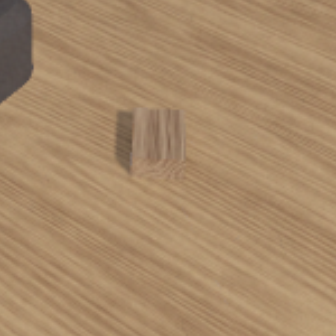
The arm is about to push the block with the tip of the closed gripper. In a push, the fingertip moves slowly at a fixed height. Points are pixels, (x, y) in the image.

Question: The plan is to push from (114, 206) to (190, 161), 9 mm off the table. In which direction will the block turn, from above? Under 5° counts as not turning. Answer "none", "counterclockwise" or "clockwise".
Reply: counterclockwise
